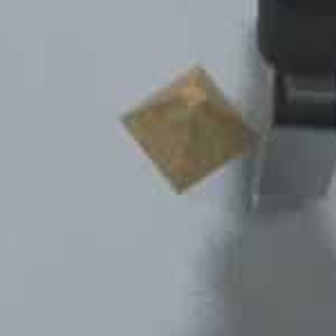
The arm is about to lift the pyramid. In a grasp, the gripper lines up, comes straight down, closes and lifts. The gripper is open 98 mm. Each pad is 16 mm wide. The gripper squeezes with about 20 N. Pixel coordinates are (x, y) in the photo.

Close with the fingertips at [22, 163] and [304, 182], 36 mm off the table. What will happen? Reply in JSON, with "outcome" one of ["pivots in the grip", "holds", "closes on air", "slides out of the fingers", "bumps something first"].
{"outcome": "closes on air"}
